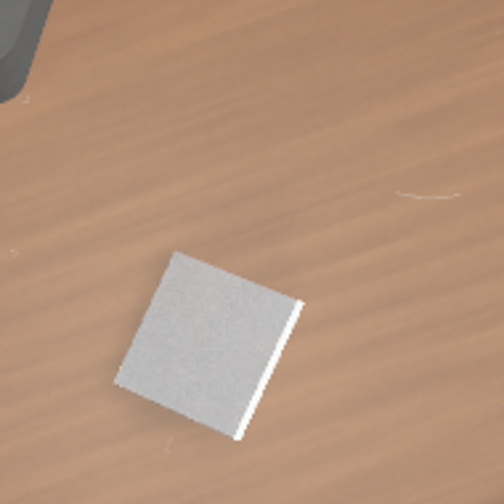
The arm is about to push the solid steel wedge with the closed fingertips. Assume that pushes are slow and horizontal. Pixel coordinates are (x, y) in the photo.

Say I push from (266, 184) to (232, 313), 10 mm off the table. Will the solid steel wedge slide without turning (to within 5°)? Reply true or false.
true
